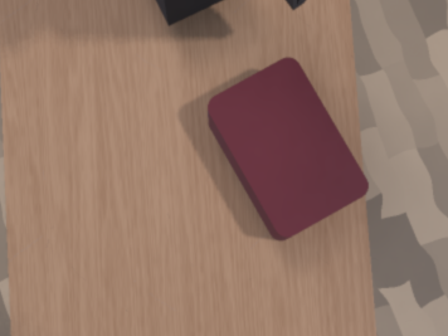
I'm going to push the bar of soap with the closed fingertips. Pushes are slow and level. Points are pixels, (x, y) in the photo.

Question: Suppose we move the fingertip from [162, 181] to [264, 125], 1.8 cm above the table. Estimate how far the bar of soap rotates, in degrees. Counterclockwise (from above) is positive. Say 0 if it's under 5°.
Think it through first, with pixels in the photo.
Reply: In the photo, it goes mostly right.
The center of mass is at [284, 152].
The push's line passes above the center of mass.
Pushing right, above the center of mass, turns it clockwise.
Answer: -22
